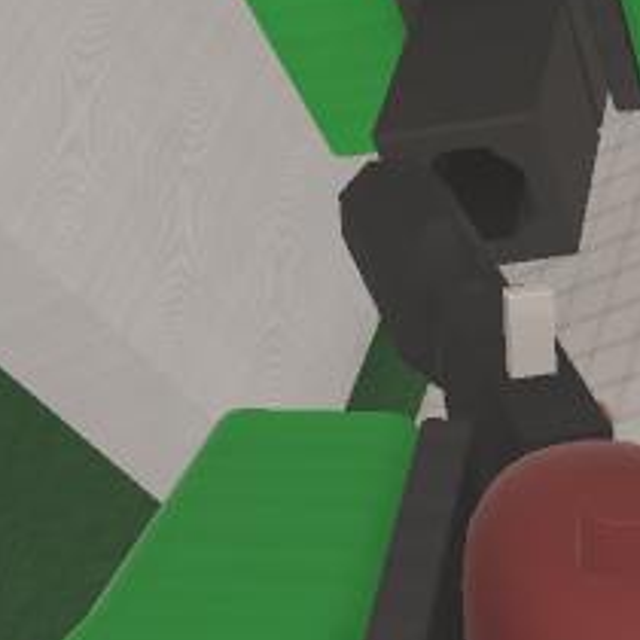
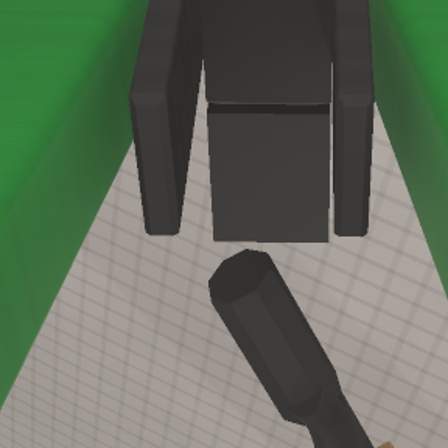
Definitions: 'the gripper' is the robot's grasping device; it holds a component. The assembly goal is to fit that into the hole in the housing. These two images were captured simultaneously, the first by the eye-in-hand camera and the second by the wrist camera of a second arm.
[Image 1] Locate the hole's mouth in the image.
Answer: (475, 199)
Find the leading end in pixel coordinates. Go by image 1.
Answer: (393, 207)
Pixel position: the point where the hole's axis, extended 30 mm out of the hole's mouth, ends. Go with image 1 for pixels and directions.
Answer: (397, 490)
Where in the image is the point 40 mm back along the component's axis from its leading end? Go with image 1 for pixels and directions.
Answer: (566, 525)
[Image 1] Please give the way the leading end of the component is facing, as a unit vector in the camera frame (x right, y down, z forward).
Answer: [-0.35, -0.50, 0.79]
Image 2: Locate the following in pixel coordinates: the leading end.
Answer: (238, 275)
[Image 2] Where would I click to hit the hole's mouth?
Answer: (273, 203)
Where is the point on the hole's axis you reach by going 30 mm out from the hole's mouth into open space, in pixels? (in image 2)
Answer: (277, 399)
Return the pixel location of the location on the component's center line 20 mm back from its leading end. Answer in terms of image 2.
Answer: (317, 407)
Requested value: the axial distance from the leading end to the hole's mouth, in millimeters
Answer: 6 mm
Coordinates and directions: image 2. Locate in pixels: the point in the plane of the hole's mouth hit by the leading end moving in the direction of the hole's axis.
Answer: (236, 231)
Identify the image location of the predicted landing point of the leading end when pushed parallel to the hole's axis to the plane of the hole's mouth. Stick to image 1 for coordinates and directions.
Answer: (409, 157)
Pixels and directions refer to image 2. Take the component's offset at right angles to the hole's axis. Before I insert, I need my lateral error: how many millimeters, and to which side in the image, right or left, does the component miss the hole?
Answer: 4 mm, left
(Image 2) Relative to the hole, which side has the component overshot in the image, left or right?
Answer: Left
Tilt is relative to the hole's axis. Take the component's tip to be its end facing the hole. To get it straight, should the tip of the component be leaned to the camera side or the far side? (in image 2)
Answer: Lean it 6° to the camera side.
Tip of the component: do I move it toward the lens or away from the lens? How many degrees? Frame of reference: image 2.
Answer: Toward the lens, 6°
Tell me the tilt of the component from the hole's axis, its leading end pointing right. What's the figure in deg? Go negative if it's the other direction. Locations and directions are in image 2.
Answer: -23
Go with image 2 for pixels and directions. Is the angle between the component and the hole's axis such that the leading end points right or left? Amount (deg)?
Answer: left, 23°
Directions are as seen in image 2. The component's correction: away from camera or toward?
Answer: Away from the camera.
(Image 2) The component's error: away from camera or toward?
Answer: Toward the camera.
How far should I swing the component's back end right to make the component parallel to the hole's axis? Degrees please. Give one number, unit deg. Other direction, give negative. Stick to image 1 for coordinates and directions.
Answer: -18
